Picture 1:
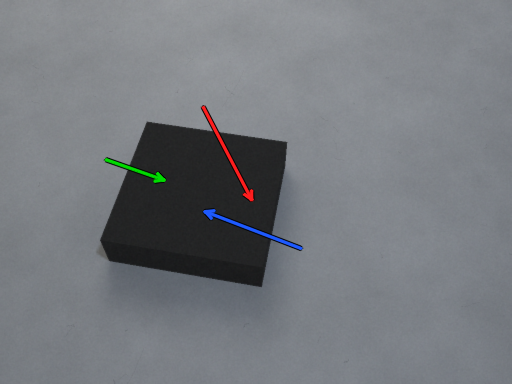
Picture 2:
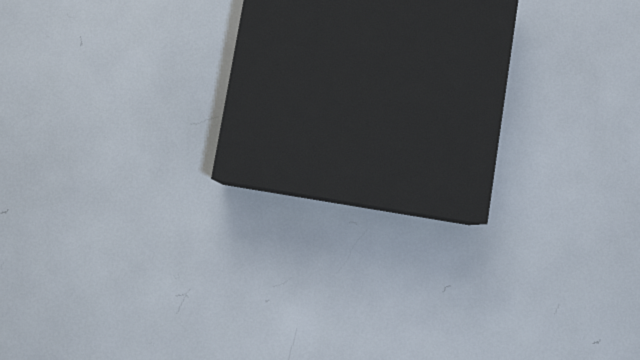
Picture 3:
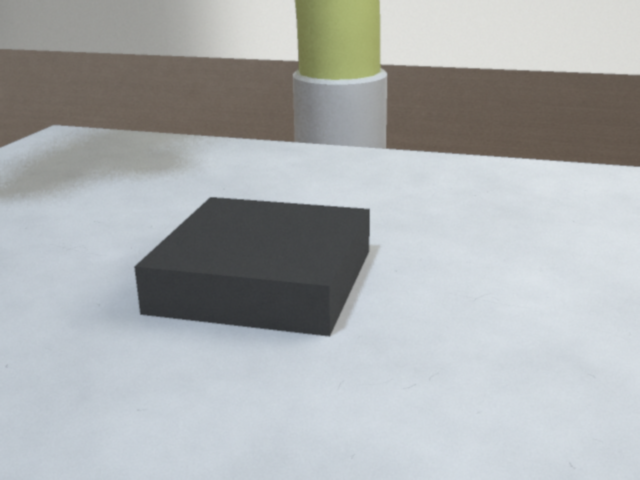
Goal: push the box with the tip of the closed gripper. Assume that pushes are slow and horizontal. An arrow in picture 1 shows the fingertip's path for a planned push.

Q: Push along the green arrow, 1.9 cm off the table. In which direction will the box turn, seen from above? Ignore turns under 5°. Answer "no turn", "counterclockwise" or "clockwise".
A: no turn
